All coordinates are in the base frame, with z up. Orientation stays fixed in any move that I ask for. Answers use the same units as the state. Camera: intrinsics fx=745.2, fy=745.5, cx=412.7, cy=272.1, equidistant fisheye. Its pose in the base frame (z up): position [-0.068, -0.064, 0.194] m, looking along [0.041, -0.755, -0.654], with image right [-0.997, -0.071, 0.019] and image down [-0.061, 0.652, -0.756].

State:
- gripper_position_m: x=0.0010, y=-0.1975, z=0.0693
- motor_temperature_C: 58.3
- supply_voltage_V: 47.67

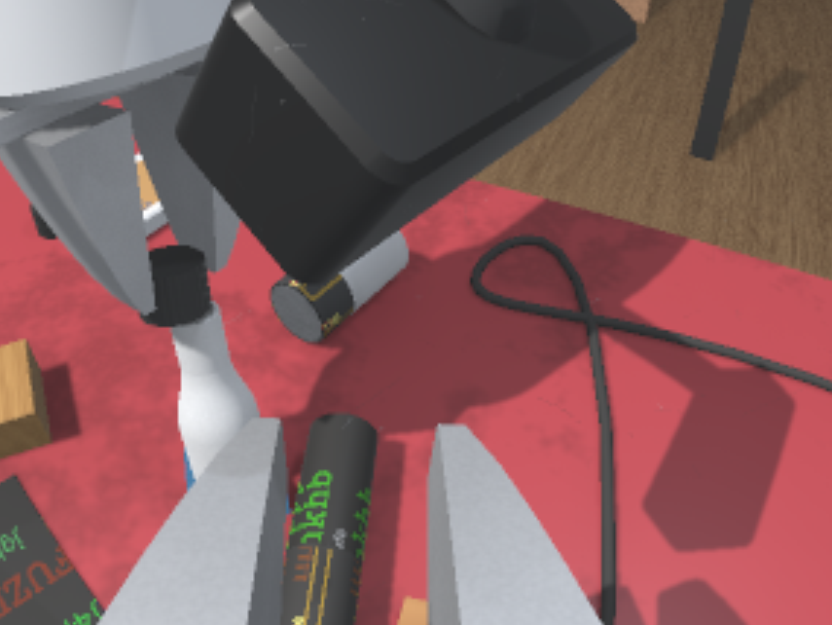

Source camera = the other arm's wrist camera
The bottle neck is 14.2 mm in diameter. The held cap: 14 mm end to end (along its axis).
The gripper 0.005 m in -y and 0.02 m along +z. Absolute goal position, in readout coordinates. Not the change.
x=0.0010, y=-0.2025, z=0.0893
